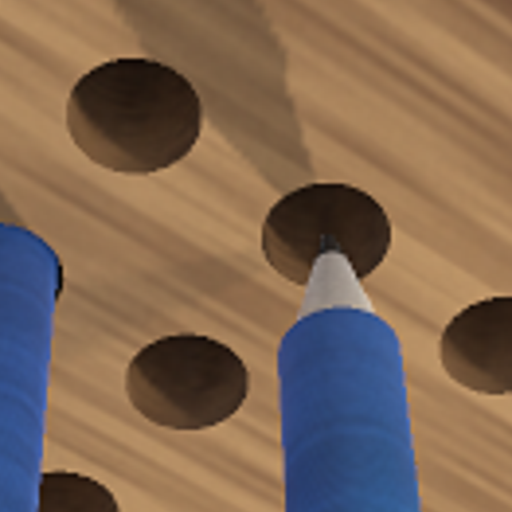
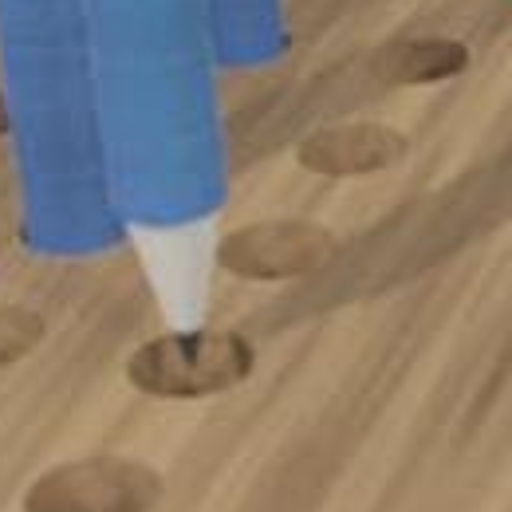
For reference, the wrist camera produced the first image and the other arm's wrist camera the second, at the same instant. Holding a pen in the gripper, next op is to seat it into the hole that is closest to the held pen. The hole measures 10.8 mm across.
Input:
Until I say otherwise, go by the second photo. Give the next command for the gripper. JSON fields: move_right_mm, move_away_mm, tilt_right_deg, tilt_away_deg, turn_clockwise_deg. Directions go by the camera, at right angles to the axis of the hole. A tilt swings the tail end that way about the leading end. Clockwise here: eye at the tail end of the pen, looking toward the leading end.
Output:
{"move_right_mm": 0.0, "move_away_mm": 0.2, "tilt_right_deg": 0, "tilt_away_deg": 0, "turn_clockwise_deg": 0}
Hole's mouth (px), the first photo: (325, 236)
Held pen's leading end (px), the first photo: (328, 238)
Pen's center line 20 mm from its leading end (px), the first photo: (342, 392)
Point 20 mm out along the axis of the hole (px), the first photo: (338, 390)
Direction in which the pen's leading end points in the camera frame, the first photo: [-0.04, -0.64, 0.77]
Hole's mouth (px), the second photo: (191, 363)
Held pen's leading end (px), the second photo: (191, 362)
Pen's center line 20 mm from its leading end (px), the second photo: (163, 149)
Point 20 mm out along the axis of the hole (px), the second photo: (164, 149)
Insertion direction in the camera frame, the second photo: [0.08, 0.90, 0.43]
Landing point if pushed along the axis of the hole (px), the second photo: (191, 364)
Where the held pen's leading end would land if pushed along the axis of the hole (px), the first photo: (328, 237)
